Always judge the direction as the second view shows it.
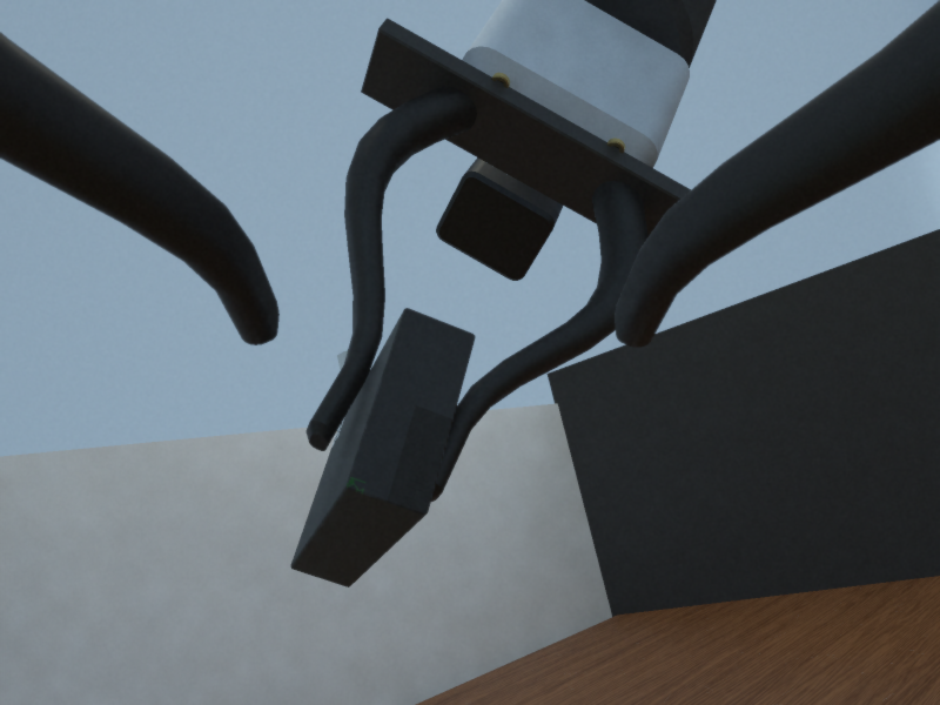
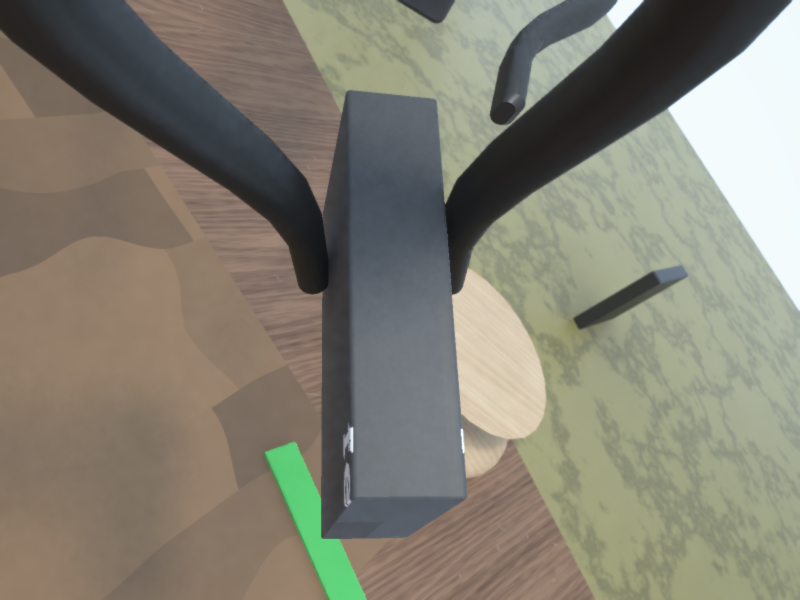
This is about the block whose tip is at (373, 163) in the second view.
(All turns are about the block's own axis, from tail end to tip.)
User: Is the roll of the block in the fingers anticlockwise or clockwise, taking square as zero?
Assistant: Clockwise

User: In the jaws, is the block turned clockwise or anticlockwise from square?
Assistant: Clockwise
